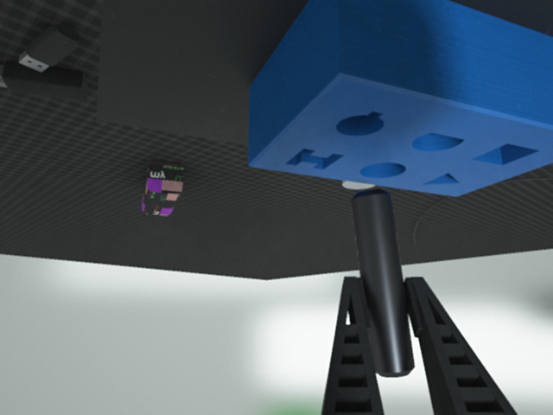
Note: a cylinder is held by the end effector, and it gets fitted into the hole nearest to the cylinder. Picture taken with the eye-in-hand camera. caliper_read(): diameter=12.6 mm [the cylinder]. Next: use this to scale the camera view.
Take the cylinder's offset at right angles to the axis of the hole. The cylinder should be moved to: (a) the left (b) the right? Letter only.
b
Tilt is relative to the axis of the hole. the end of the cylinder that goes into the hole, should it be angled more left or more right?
right
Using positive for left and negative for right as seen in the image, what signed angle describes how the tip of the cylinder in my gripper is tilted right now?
4°
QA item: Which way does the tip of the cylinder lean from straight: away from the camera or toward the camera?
The tip leans 8° toward the camera.
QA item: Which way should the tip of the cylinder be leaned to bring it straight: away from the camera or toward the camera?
The tip should be leaned 8° away from the camera.
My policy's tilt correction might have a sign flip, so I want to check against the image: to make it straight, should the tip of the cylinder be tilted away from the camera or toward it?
The tip should be tilted away from the camera.
